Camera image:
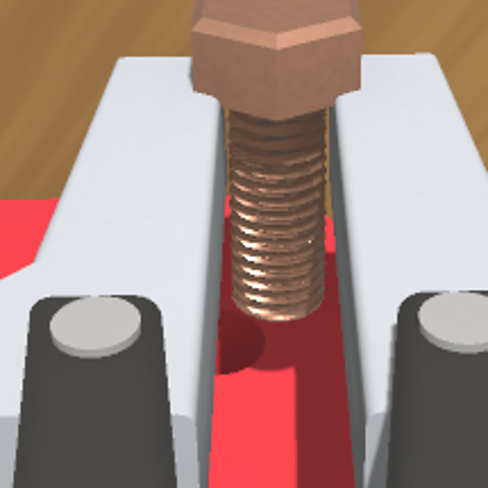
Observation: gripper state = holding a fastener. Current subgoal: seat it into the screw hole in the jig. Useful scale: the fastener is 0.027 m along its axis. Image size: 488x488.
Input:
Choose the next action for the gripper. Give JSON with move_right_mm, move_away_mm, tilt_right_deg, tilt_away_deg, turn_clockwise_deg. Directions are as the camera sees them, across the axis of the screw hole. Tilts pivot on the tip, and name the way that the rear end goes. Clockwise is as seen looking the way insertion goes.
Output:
{"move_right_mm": -5.4, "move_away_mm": 4.4, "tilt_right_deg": 3, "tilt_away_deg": -4, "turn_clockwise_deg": 0}
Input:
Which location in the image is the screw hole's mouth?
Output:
[215, 341]
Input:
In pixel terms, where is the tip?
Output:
[278, 296]
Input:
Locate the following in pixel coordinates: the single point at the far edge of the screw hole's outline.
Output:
[217, 309]
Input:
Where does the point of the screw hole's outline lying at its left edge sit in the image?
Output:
[165, 339]
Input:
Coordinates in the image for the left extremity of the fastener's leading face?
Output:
[233, 297]
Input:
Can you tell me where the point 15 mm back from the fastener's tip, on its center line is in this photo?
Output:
[277, 140]
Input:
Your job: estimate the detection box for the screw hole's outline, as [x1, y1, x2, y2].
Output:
[165, 309, 265, 375]
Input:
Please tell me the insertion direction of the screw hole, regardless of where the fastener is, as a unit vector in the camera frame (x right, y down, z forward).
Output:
[-0.05, 0.84, 0.54]
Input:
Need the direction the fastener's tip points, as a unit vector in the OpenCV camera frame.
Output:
[0.00, 0.88, 0.48]
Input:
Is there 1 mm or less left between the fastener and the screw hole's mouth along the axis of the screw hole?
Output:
no
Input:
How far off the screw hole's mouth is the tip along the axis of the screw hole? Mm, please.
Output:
9 mm
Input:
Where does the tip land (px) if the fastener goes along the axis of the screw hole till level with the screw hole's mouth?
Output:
[274, 376]
